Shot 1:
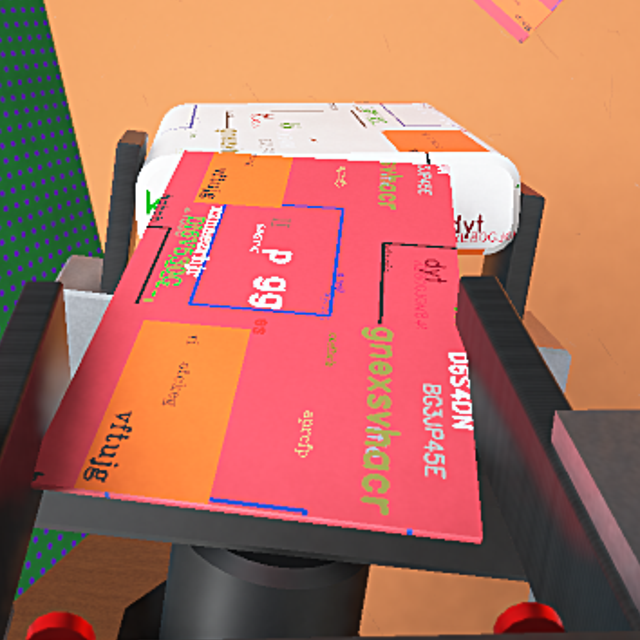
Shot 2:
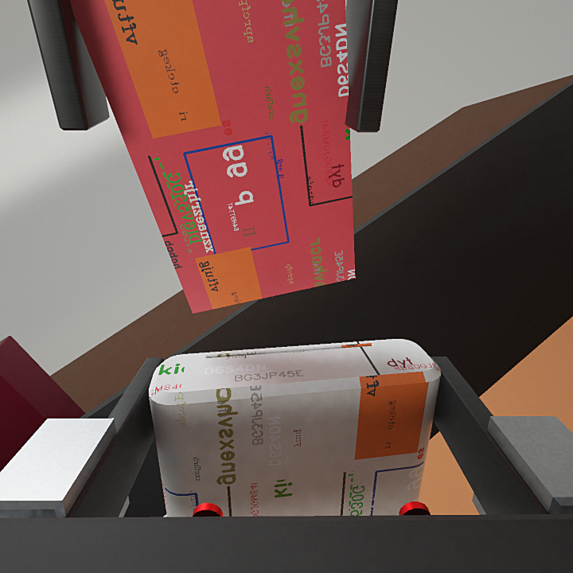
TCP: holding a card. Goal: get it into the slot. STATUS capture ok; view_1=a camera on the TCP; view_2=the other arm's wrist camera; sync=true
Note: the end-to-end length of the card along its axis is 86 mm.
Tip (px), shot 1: [313, 159]
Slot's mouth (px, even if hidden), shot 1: [326, 176]
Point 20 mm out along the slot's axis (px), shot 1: [338, 200]
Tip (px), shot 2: [274, 295]
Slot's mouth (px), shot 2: [292, 350]
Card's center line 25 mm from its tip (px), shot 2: [260, 228]
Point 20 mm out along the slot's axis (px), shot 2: [292, 293]
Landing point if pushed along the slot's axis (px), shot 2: [275, 339]
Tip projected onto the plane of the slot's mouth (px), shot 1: [306, 142]
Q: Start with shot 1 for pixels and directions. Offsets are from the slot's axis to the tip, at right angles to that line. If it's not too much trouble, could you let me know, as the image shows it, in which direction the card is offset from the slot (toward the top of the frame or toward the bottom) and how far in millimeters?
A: Toward the top of the frame, 7.7 mm
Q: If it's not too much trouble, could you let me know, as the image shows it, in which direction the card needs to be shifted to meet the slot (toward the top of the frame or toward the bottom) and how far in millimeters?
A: Toward the bottom of the frame, 7.7 mm
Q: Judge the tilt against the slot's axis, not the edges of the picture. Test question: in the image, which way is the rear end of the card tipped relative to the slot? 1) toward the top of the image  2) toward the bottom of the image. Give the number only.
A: 2
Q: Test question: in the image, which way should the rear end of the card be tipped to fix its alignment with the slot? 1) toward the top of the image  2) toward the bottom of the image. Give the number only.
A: 1
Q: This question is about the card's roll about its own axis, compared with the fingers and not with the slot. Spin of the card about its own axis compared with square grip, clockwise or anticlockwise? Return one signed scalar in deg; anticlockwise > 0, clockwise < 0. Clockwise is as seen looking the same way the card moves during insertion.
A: 2
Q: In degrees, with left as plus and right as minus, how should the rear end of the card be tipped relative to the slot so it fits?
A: -11°
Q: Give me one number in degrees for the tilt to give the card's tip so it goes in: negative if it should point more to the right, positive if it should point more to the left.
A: +11°
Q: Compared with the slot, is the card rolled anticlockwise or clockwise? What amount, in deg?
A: 0°
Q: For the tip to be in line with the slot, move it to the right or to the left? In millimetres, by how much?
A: 4.7 mm right
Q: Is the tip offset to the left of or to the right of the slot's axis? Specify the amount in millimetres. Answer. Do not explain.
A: 4.7 mm left
